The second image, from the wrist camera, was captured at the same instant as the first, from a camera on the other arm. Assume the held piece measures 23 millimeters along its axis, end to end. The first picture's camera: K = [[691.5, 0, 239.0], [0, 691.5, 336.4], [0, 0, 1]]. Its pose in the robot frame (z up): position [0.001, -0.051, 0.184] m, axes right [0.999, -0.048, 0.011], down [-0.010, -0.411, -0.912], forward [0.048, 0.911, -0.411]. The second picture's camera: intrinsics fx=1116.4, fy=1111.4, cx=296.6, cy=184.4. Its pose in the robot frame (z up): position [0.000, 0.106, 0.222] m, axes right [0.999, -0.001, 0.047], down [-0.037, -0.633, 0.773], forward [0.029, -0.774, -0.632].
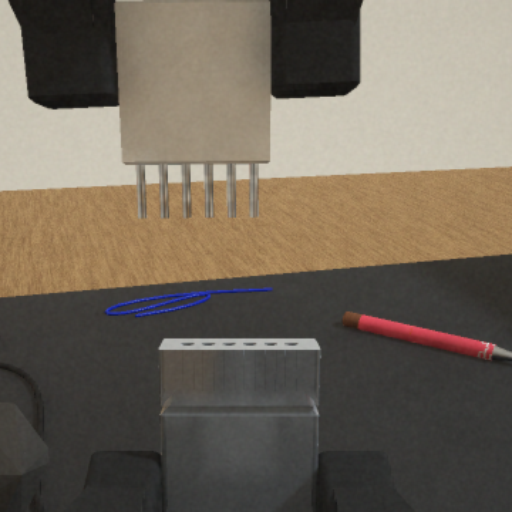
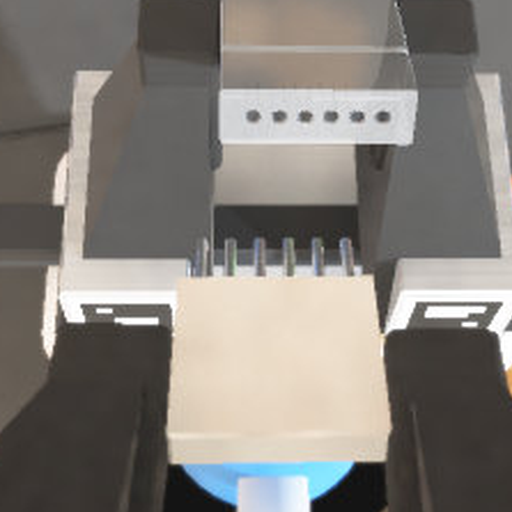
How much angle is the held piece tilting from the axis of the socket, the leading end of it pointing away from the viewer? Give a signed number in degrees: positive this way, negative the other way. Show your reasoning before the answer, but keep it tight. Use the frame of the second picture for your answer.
If it were straight, the held piece would be seen about 41° from end-on
It's seen about 42° from end-on
Its rear end leans 42 - 41 = 1° away from the viewer, so its leading end points toward the viewer
Final answer: -1
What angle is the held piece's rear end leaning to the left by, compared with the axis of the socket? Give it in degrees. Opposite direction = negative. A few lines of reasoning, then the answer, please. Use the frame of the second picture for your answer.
Leading end at (273, 242)
20 mm back along its center line: (278, 422)
If it were straight, that would be at (281, 418)
The difference has a component of 3.3 px to the left
At about 13.45 px/mm, that's 3.3 / 13.45 = 0.2 mm
Its rear end leans asin(0.2 / 20) = 1° that way, so its leading end points to the right
Final answer: 1
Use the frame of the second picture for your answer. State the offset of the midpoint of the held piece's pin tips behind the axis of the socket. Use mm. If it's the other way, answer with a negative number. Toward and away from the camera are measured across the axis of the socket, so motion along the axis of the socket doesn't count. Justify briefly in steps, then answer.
The second picture: leading end at (273, 242), socket at (318, 117)
The first picture: leading end at (198, 217), socket at (239, 343)
Let g be the gap along the axis, d the offset away from the second picture's camera, and s the offset to the right in the second picture
s ≈ -4.9 mm
In the second picture it looks 10.6 mm out along the axis: 0.57 g + 0.82 d + 0.03 s = 10.6
In the first picture it looks 14.4 mm out along the axis: 0.98 g - 0.21 d + 0.02 s = 14.4
Solving: g = 15.3 mm, d = 2.5 mm
Final answer: 2.5
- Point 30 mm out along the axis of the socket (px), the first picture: (239, 85)
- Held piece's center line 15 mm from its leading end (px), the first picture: (195, 78)
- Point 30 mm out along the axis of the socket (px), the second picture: (341, 339)
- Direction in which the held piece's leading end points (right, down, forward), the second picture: [-0.03, -0.64, 0.77]
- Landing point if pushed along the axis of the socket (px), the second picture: (269, 140)
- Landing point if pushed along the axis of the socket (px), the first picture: (199, 349)
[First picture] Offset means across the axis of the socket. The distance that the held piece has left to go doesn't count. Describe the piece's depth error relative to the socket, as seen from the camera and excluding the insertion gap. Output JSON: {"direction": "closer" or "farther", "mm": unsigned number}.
{"direction": "closer", "mm": 2.7}
